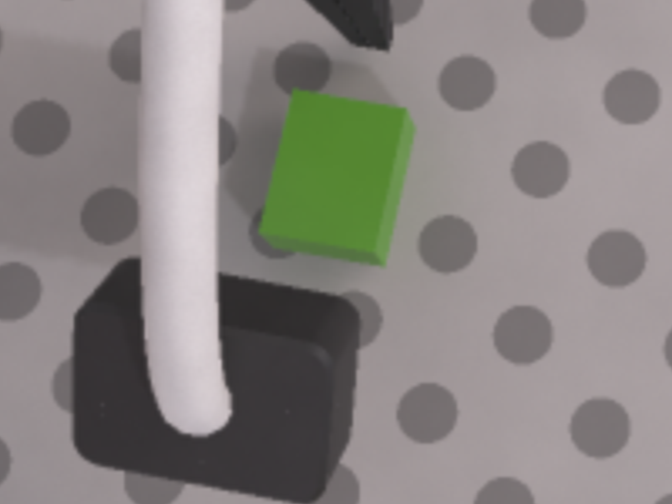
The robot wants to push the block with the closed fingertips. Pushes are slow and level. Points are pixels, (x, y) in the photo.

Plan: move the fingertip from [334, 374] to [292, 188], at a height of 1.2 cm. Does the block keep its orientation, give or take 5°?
No.
